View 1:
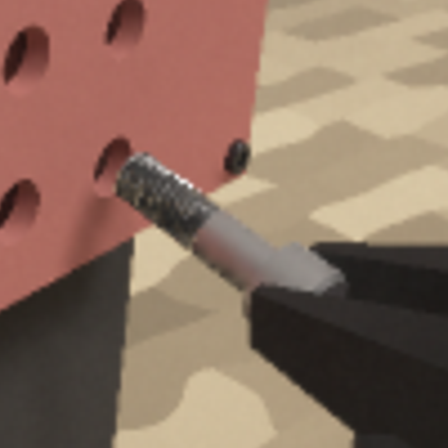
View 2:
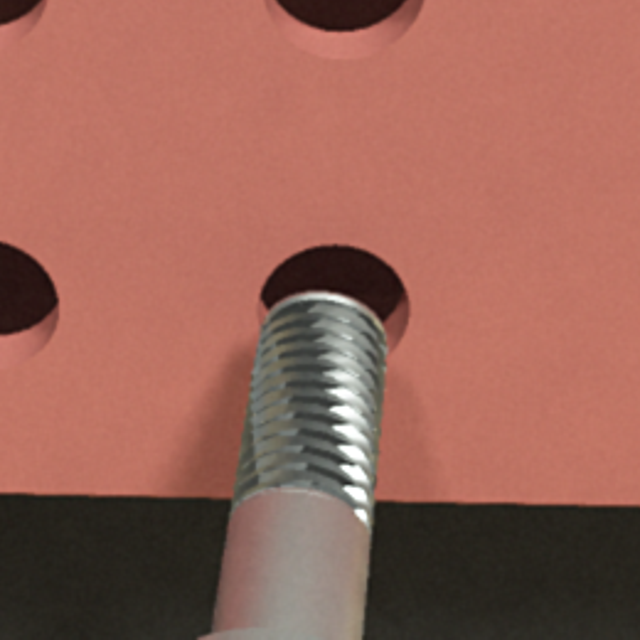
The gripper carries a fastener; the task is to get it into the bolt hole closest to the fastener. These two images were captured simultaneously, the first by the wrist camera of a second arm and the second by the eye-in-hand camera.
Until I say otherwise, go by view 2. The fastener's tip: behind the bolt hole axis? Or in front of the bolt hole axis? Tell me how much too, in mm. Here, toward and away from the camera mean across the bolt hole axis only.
1 mm in front

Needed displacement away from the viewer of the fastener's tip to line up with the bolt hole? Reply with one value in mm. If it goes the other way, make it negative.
+1

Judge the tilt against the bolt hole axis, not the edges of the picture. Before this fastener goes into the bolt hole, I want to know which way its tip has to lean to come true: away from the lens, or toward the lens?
Away from the lens

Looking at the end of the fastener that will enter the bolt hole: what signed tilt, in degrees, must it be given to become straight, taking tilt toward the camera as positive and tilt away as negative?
-12°

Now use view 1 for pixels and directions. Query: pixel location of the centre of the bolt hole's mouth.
[113, 167]

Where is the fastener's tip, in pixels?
[131, 173]

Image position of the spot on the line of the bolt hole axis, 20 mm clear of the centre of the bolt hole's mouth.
[228, 212]

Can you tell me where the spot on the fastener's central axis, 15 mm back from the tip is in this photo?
[207, 231]

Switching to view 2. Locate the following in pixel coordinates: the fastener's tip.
[323, 336]

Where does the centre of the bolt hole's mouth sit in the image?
[333, 311]

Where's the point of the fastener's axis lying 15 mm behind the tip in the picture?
[299, 527]

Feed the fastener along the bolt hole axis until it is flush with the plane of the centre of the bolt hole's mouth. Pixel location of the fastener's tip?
[321, 303]

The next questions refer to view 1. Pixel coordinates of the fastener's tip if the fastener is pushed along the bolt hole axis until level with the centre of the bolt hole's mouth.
[110, 165]
